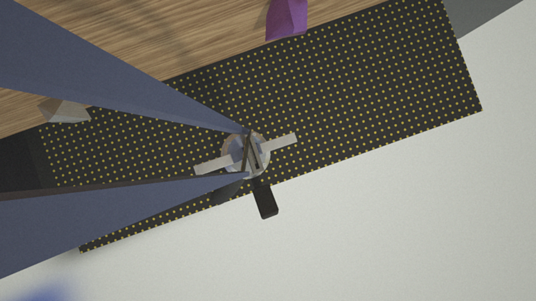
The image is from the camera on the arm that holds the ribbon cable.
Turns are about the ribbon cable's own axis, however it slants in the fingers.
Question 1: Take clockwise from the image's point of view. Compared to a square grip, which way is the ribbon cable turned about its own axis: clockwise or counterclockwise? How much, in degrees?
Clockwise, 8 degrees
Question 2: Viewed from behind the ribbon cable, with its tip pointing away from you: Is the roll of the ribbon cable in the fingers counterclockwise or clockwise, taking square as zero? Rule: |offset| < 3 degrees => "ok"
Clockwise
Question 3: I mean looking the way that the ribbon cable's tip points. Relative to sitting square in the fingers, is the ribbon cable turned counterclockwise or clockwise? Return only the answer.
Clockwise
